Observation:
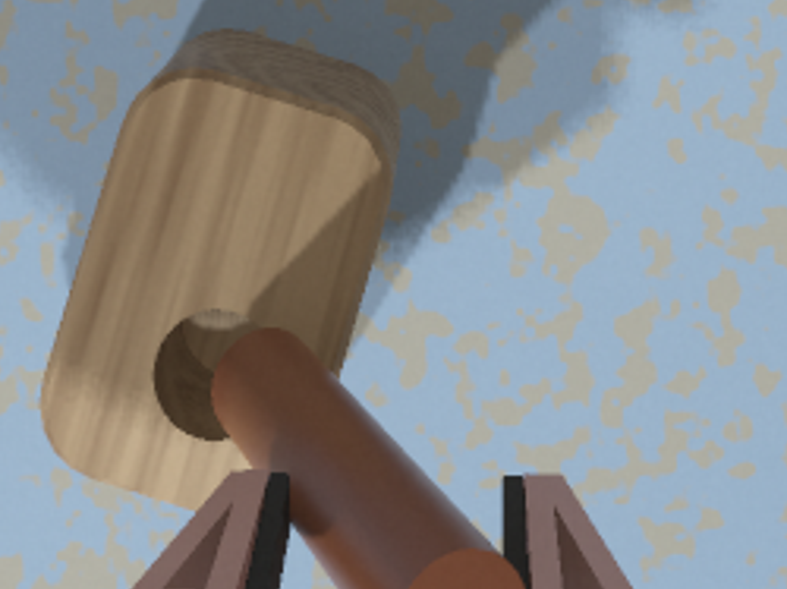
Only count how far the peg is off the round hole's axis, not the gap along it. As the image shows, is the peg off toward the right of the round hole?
Yes
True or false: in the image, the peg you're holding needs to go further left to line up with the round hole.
True
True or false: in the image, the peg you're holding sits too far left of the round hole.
False
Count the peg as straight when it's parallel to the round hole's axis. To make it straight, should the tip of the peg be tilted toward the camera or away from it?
The tip should be tilted 8° toward the camera.
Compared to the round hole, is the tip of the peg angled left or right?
Left.
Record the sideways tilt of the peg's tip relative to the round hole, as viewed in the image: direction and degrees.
Left, 21°
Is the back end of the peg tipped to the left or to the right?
right
